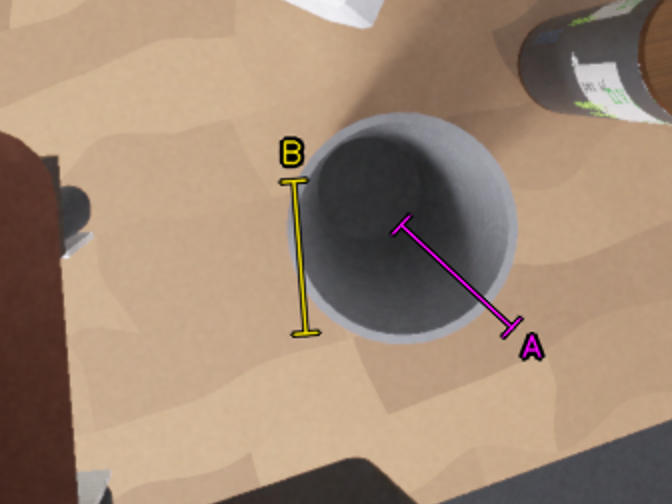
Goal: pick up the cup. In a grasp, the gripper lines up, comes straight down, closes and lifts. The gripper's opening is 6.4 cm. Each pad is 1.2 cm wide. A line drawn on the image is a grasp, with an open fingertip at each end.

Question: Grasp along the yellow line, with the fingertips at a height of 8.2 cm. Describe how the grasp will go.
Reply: A finger hits the cup on the way in.
